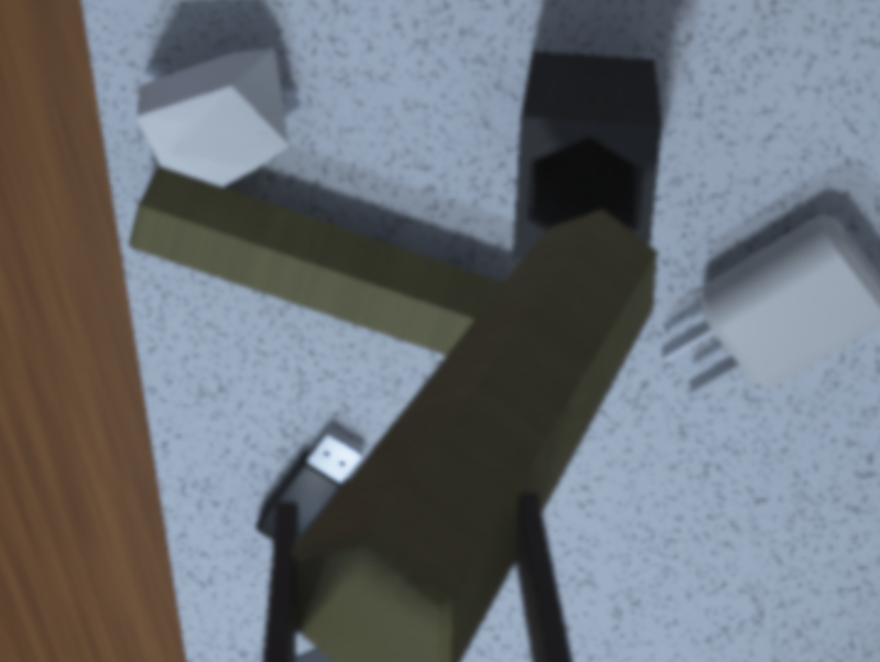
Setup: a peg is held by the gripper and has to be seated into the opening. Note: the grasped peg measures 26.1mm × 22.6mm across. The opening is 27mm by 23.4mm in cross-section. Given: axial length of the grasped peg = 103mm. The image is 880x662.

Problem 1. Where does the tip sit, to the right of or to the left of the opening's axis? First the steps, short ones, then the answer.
Tip at [601, 266], opening at [585, 194]
Gap along the axis ≈ 34.3 mm
Pushed straight in, it lands at [602, 193]
Its miss has a component of 16.7 px to the right
Scale that way ≈ 4.51 px/mm
Offset = 16.7 / 4.51 = 3.7 mm
Answer: Right
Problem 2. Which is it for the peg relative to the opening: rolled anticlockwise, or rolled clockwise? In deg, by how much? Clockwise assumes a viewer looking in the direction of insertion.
Anticlockwise, 1°
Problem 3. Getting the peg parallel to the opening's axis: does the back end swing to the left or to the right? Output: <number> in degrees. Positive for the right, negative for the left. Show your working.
Tip at [601, 266]
50 mm back along its center line: [512, 400]
If it were straight, that would be at [600, 414]
The difference has a component of 88.2 px to the left
At about 6.18 px/mm, that's 88.2 / 6.18 = 14.3 mm
Its back end leans asin(14.3 / 50) = 17° that way, so its tip points to the right
Answer: 17
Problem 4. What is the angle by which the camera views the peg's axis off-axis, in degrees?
32°
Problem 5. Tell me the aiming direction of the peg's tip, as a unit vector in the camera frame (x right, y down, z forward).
[0.39, -0.32, 0.86]
